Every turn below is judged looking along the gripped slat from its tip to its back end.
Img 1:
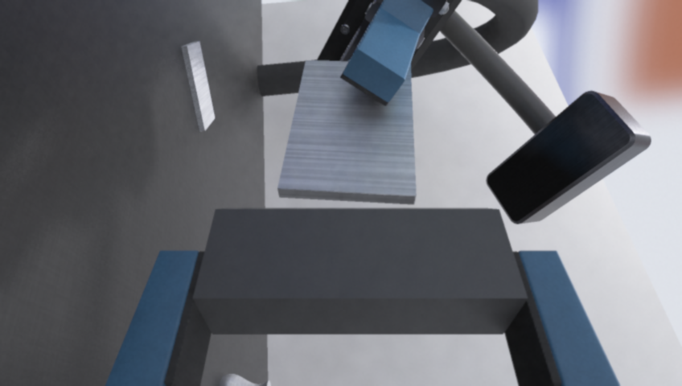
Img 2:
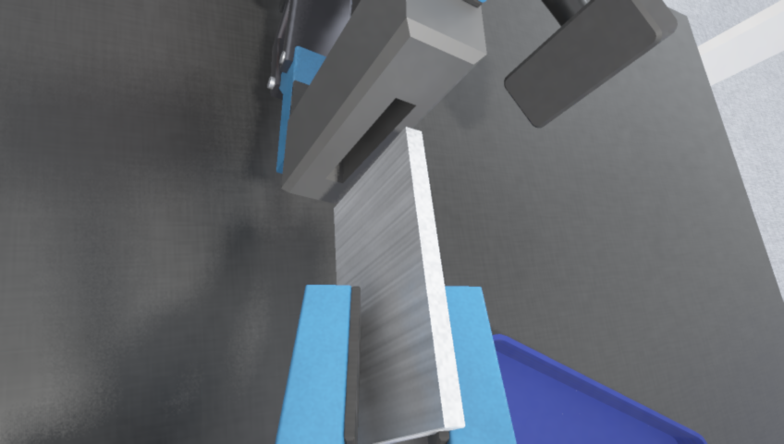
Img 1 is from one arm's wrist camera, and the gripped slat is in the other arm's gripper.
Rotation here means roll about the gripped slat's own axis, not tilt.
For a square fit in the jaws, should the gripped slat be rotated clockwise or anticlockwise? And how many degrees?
28.0° clockwise
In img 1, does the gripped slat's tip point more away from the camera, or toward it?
Toward
